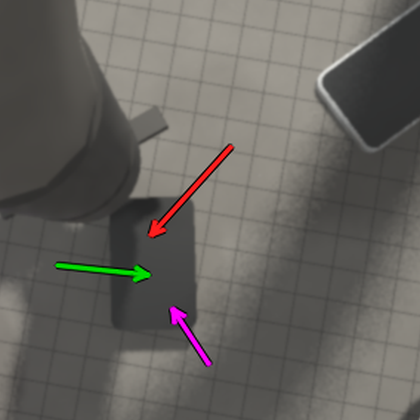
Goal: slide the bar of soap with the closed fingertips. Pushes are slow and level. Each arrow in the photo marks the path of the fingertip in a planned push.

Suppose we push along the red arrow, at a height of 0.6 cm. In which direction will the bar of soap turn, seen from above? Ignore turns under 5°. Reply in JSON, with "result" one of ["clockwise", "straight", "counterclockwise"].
{"result": "counterclockwise"}
